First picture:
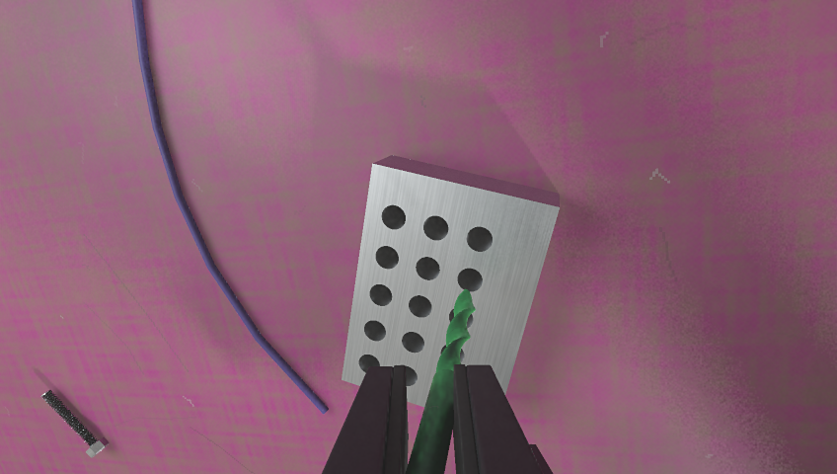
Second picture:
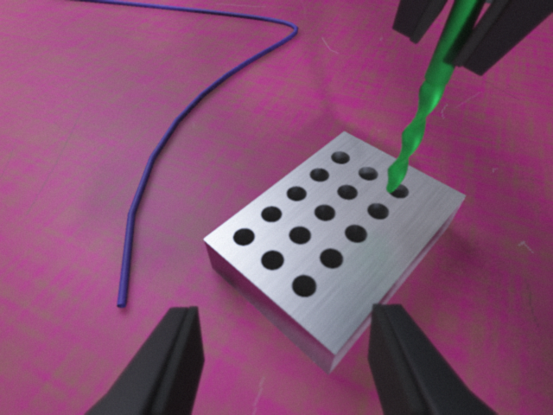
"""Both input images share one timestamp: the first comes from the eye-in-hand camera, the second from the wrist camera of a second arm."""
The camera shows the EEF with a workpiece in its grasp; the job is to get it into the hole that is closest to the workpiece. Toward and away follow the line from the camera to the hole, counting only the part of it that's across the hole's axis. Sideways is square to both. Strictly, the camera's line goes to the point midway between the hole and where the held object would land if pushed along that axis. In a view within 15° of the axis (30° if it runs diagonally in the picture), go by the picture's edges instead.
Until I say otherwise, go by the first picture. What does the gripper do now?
Tilt the workpiece's back end 3° left, pivoting on its leading end. Move the workpiece 1.2 mm left. Then slide it straight in.
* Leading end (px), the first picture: [467, 298]
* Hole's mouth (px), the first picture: [469, 280]
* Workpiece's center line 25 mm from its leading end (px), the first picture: [455, 346]
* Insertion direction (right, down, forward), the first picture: [0.26, -0.29, 0.92]
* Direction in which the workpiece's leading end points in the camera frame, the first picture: [0.20, -0.30, 0.93]
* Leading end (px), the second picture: [390, 186]
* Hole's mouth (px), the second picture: [378, 211]
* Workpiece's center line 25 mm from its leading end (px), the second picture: [417, 123]
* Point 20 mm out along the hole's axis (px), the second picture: [391, 169]
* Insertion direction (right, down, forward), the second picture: [0.01, 0.64, 0.76]
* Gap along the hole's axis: 13.0 mm
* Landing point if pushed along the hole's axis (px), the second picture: [381, 212]
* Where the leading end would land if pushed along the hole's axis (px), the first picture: [474, 280]
